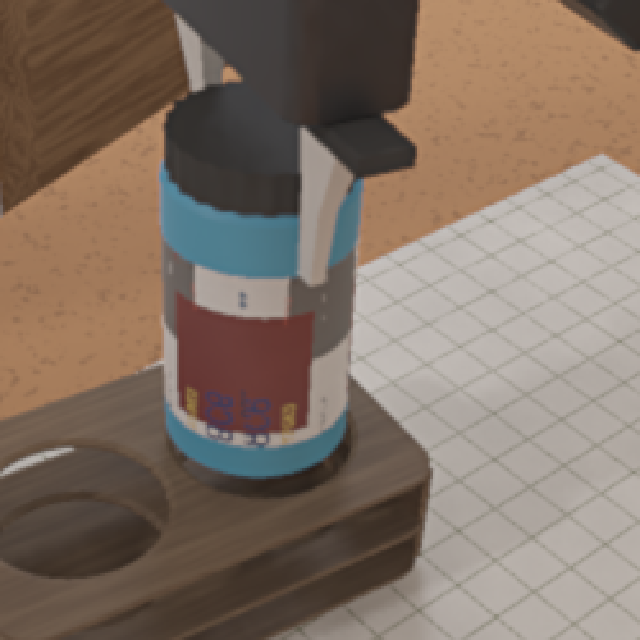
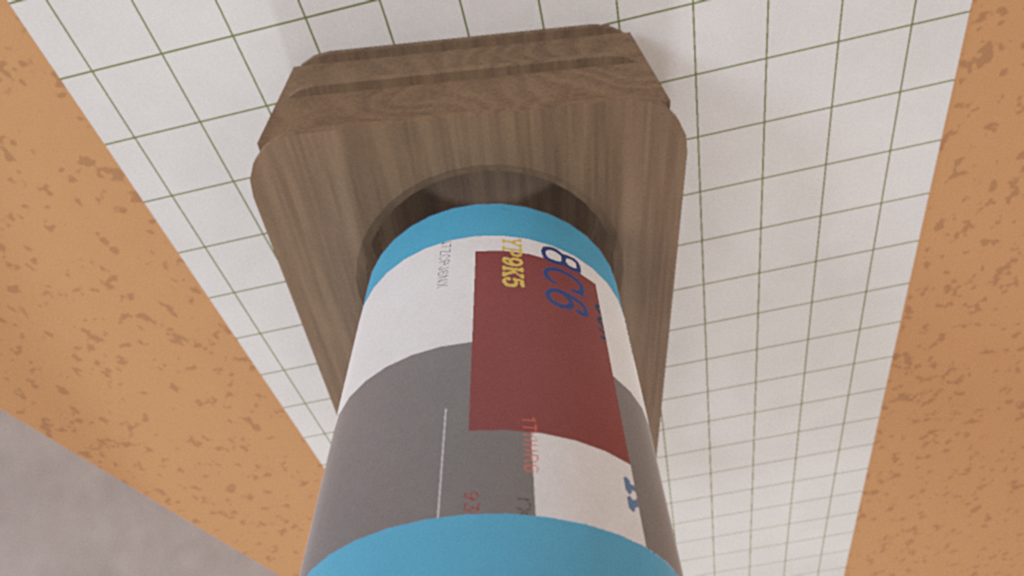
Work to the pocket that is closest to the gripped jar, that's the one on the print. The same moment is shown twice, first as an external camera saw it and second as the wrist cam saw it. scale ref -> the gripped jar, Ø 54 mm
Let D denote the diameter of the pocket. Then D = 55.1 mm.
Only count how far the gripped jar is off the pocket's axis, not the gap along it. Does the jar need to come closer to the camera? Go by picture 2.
Yes.
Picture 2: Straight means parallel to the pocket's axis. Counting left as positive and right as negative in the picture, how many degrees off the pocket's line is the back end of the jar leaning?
3°
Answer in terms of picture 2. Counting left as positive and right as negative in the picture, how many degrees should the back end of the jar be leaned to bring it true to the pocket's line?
-3°
